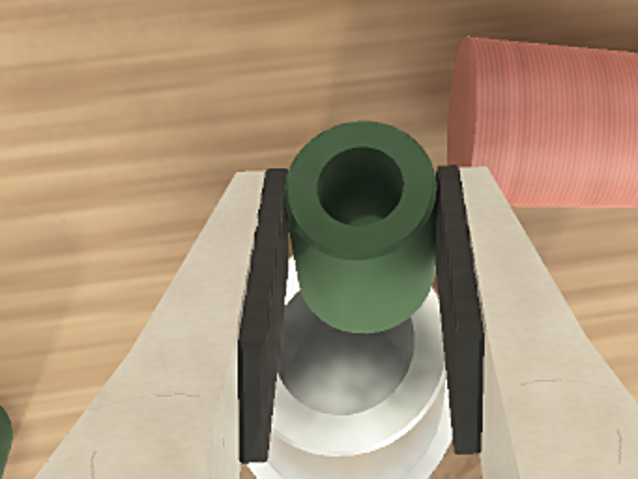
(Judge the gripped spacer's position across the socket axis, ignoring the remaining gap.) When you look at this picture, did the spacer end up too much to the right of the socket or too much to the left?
right
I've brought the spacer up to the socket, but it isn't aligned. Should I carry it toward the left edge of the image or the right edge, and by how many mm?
The left edge, 2.8 mm
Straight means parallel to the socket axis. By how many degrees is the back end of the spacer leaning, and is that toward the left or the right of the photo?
2°, toward the left.
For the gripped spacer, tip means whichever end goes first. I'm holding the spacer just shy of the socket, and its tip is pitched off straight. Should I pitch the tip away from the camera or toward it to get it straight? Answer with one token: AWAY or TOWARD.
AWAY
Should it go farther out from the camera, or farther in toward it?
Farther in toward the camera, 4.2 mm.
